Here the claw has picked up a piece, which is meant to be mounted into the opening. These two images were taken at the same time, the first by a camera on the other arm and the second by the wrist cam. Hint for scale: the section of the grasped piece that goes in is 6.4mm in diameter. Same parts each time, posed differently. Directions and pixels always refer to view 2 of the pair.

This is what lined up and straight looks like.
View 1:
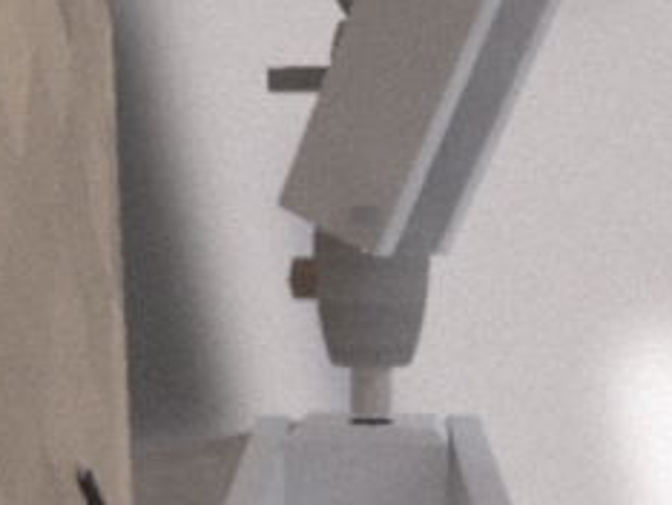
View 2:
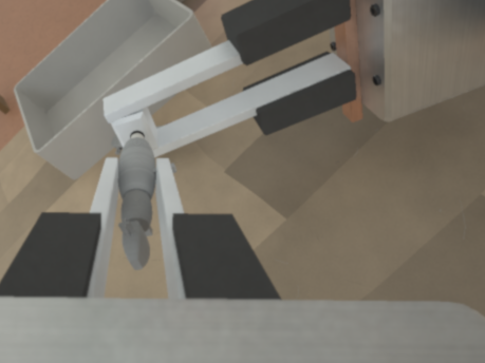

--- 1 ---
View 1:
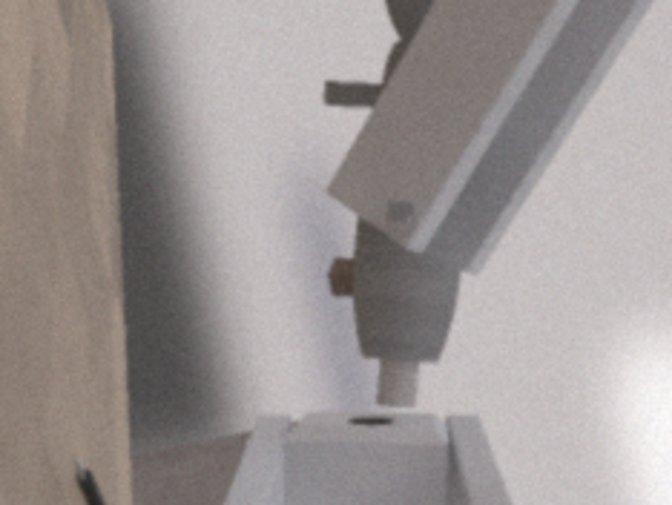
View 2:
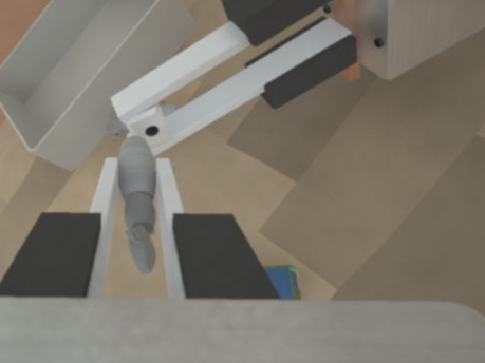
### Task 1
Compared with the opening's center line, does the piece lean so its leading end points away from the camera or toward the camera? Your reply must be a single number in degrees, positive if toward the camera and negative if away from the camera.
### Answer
-3
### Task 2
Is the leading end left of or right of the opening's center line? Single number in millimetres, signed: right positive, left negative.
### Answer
-9.3

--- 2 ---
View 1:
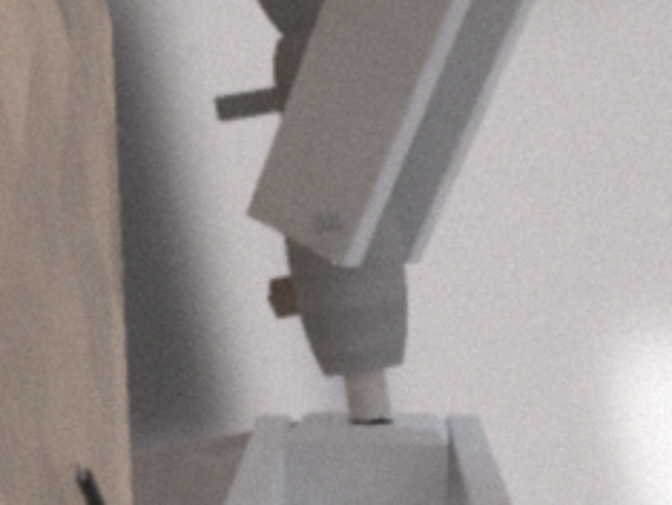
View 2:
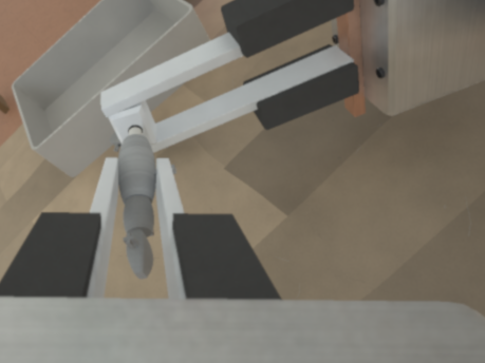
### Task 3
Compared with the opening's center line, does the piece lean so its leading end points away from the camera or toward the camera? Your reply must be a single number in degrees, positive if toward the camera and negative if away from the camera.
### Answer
9
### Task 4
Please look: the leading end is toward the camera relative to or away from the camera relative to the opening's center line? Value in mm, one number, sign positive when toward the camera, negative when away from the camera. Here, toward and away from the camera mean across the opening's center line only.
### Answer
0.0
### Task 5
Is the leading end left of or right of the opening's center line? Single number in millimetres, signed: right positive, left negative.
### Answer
-0.1

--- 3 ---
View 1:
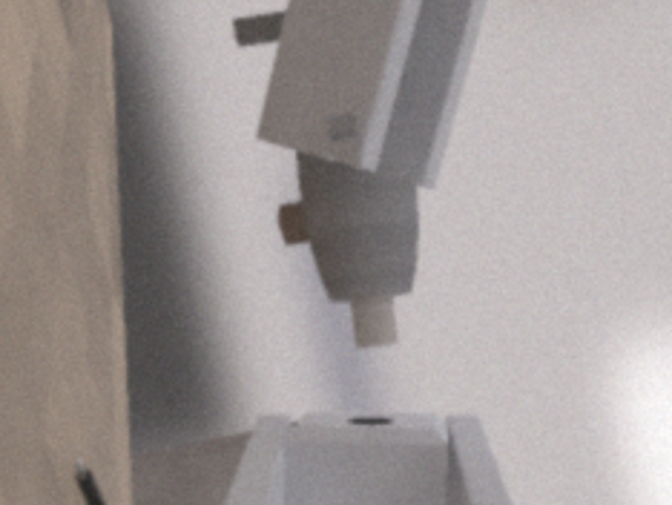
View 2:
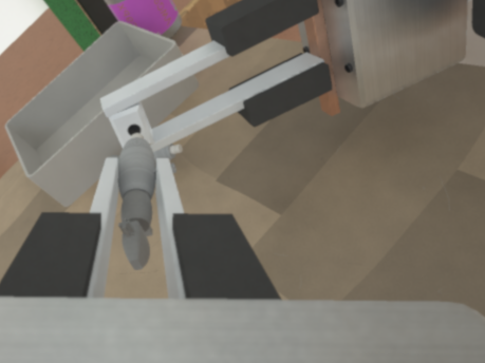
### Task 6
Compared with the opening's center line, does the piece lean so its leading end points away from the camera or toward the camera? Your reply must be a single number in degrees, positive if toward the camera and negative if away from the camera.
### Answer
9
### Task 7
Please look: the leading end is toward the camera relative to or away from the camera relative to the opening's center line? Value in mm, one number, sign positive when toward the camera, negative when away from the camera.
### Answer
1.3
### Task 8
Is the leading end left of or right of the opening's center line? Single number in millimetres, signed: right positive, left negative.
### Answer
1.1
